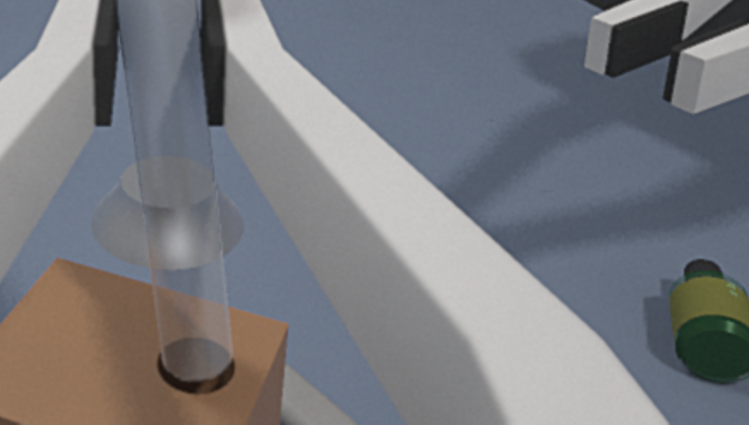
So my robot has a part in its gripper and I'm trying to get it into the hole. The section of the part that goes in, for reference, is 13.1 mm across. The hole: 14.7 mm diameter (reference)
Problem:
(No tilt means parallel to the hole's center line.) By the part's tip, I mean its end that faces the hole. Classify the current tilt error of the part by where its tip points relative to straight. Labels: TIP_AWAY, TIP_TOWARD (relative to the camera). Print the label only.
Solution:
TIP_TOWARD
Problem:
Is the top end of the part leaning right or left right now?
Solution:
Left
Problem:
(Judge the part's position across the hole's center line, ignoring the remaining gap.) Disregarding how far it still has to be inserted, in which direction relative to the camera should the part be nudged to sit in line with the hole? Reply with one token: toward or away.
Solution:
away
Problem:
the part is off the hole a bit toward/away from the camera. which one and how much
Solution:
toward, 0.8 mm
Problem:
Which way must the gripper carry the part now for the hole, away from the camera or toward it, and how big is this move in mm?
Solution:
Away from the camera, 0.8 mm.
